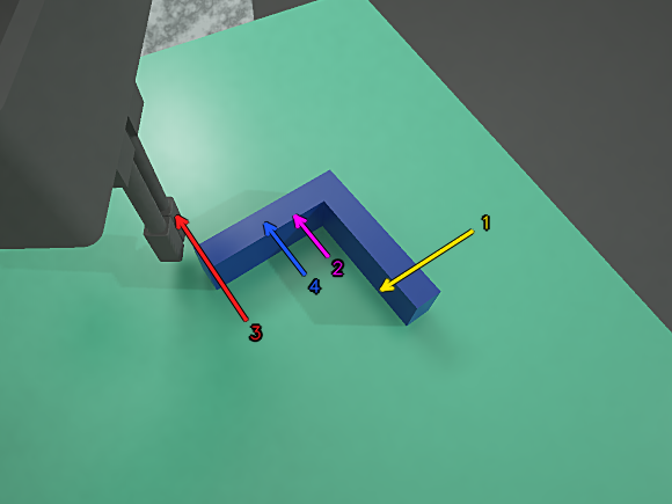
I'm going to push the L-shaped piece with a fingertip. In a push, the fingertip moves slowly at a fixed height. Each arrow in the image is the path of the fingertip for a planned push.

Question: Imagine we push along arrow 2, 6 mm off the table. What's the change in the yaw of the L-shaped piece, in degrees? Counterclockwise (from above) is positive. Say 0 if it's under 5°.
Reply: 0

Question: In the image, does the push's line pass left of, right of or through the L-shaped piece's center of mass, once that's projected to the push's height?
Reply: Through it

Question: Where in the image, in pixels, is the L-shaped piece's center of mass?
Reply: (320, 241)

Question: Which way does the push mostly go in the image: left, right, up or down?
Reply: up
